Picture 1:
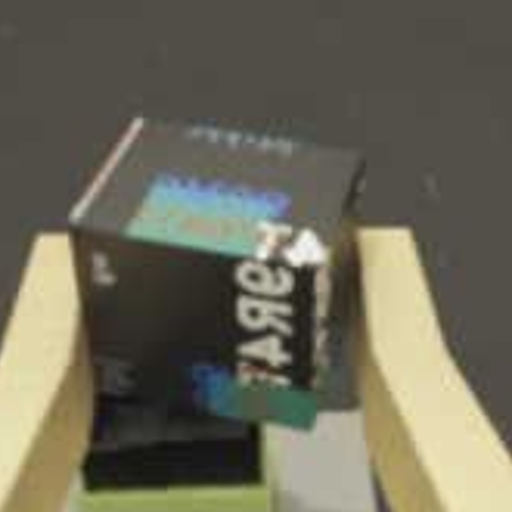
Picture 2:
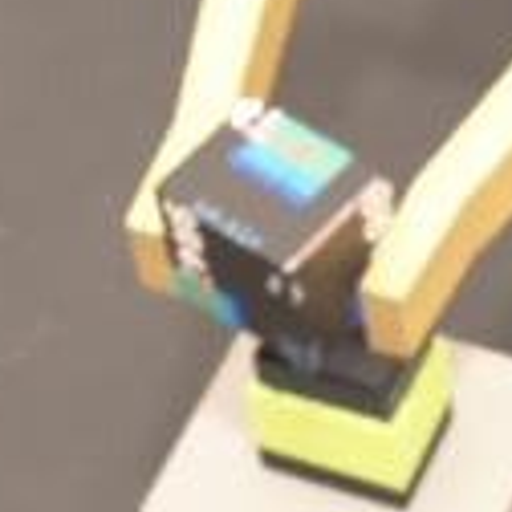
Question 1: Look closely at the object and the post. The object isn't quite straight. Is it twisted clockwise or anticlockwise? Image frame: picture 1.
clockwise
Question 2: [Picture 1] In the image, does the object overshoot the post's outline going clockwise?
Yes.
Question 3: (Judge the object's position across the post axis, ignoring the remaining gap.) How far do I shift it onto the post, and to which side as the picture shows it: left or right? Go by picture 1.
10 mm to the left
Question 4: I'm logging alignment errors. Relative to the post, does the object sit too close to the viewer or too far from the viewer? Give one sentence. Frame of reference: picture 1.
It sits too close to the viewer.
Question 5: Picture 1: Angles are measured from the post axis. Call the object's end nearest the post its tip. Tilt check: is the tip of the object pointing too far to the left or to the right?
left
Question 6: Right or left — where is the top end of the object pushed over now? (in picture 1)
It is pushed over to the right.
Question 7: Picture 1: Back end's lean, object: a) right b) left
a
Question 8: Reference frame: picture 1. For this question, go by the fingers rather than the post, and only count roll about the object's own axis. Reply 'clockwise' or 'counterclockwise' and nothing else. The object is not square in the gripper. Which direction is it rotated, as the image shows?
clockwise
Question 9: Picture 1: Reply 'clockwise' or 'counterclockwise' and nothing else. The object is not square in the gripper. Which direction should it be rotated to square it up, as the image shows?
counterclockwise
